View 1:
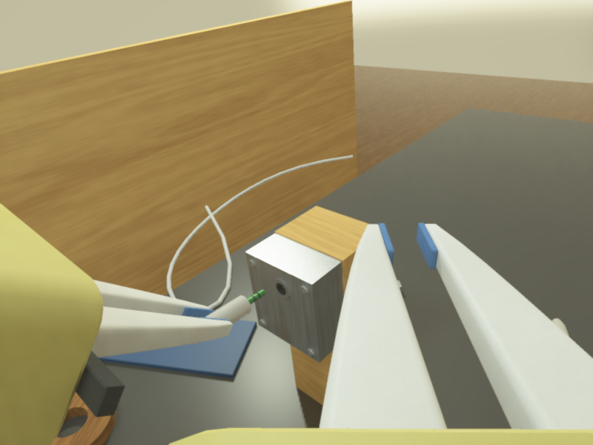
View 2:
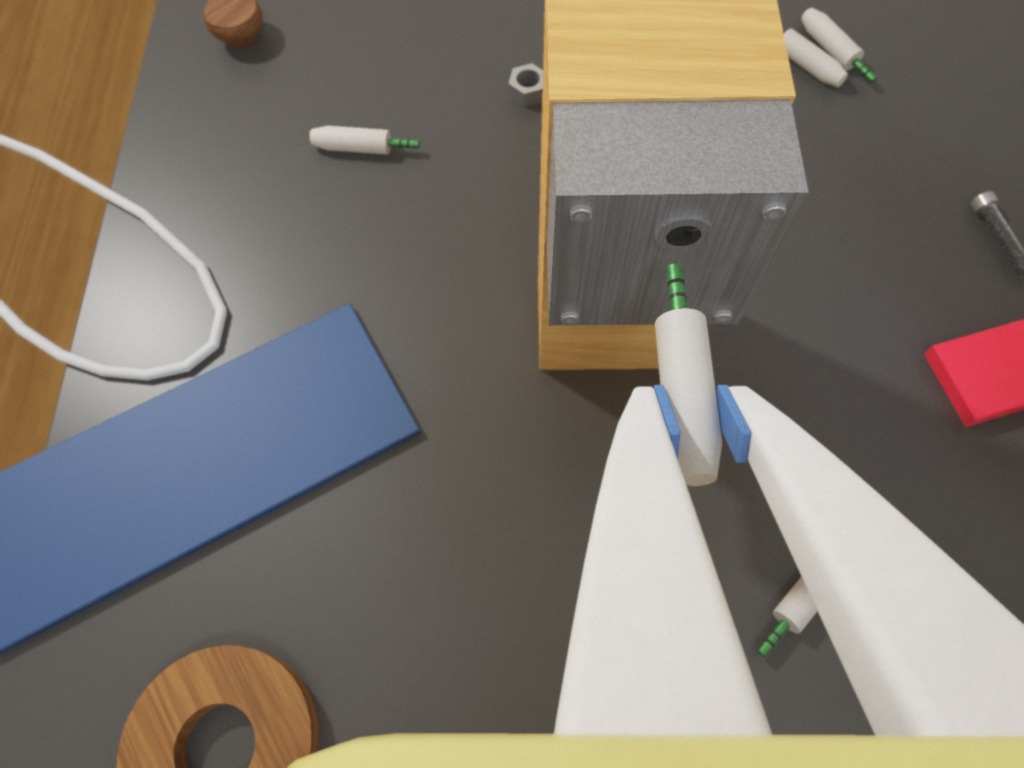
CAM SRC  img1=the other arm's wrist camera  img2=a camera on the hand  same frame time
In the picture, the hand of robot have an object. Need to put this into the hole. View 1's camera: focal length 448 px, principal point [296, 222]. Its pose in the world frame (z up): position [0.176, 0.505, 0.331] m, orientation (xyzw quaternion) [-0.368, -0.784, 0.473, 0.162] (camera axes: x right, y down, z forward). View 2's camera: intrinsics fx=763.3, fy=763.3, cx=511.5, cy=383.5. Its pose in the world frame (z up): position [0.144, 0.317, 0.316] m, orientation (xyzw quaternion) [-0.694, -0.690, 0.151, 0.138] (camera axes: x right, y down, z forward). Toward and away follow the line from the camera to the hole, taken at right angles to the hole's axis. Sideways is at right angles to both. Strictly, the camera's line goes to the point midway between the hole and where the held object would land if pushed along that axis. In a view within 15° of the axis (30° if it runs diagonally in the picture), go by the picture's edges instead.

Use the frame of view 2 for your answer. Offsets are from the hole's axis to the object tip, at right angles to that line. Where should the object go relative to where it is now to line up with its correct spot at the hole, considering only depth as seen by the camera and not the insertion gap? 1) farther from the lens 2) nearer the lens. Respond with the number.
1

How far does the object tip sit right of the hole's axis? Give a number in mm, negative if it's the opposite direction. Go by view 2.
-2.7

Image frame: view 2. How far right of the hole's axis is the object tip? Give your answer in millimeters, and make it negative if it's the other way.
-2.7

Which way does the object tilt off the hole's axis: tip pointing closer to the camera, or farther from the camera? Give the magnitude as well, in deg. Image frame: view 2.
3.6 deg farther

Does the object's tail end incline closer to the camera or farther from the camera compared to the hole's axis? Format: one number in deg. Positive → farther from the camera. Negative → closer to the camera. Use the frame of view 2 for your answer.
-3.6
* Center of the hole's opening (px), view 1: [281, 289]
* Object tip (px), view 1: [264, 291]
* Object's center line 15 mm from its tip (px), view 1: [243, 305]
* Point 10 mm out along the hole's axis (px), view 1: [268, 298]
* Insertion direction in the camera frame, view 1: [0.68, -0.42, 0.60]
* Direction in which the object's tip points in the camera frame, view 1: [0.69, -0.37, 0.63]
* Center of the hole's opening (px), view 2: [683, 236]
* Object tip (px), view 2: [674, 266]
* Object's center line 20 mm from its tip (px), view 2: [683, 347]
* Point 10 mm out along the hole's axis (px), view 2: [687, 274]
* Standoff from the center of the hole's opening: 9.5 mm
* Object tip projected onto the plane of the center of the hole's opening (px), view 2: [670, 229]
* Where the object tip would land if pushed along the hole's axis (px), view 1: [276, 283]
